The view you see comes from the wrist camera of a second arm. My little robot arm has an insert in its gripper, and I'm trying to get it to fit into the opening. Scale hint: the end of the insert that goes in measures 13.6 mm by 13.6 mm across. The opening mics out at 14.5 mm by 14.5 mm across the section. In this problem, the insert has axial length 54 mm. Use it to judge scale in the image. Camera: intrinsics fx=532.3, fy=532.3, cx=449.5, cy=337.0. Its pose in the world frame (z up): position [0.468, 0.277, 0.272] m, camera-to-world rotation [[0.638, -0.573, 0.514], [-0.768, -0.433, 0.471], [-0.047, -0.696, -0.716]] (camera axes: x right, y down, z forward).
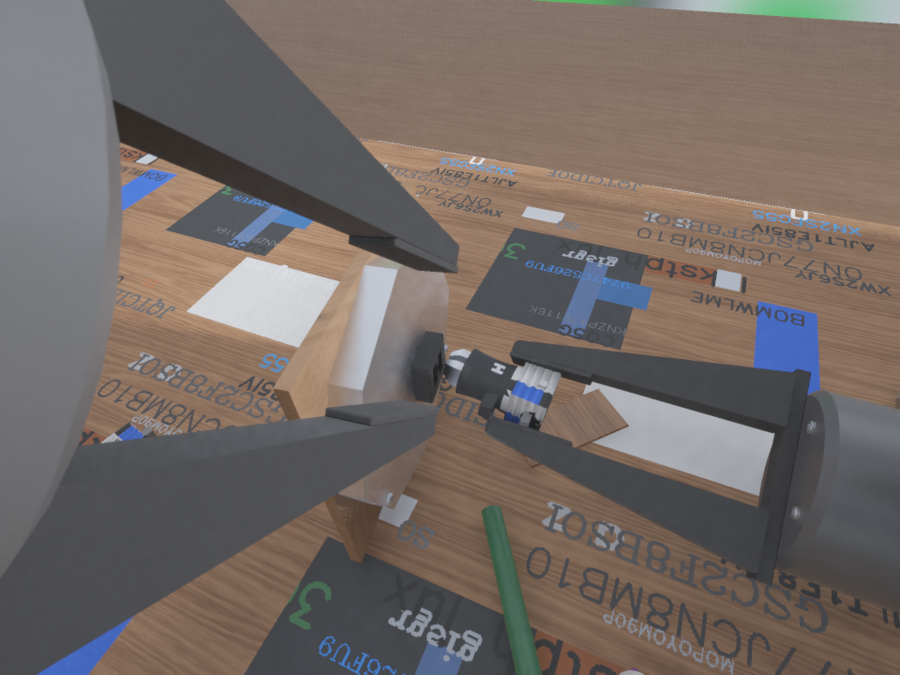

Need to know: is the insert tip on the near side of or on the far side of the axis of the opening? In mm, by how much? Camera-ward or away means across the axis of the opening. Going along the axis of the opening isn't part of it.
Unclear from this view: somewhere between 0.0 mm and 10.0 mm to the far side. I'd look again from closer, or from another side.
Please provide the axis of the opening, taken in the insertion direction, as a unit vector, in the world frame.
[-0.42, 0.91, 0.00]
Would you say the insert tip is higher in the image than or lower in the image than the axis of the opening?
Higher
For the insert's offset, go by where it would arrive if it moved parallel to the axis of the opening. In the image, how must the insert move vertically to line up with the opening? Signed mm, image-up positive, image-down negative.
-3.6 mm
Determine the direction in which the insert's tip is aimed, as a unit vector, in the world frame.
[-0.25, 0.96, 0.13]
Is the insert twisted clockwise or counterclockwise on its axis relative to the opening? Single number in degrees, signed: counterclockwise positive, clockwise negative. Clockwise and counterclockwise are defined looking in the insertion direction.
-2
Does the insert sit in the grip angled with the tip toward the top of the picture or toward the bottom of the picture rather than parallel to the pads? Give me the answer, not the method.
Up
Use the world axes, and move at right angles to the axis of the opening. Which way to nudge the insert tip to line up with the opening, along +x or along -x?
-x
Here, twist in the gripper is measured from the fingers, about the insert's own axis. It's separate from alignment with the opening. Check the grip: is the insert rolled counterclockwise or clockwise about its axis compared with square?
Clockwise
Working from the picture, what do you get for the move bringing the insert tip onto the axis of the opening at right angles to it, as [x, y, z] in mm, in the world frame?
[-4.1, -1.9, -0.2]
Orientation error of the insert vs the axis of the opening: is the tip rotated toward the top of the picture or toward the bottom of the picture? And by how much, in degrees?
12 deg up
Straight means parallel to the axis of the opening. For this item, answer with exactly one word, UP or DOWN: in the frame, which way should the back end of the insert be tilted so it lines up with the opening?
UP
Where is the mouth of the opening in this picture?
(437, 368)
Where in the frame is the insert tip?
(447, 362)
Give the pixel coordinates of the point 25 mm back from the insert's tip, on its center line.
(493, 381)
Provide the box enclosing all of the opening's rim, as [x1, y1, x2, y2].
[433, 348, 442, 388]
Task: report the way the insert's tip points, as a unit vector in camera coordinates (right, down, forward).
[-0.90, -0.36, 0.23]
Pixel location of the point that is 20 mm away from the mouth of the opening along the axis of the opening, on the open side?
(476, 375)
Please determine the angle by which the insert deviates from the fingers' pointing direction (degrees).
8
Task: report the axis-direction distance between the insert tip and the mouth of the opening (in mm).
3.9
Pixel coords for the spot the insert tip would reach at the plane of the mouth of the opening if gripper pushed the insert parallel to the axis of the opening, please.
(440, 361)
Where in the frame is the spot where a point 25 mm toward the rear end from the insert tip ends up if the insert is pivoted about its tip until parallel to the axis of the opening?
(496, 371)
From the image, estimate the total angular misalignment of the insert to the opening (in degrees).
13
